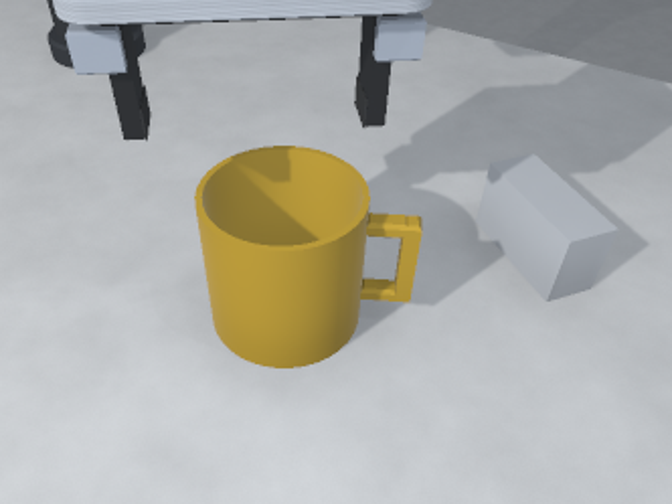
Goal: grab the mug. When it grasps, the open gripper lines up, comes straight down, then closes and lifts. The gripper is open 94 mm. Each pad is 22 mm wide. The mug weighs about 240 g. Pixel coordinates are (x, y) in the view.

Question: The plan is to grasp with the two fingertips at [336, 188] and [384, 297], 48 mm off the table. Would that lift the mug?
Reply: Yes
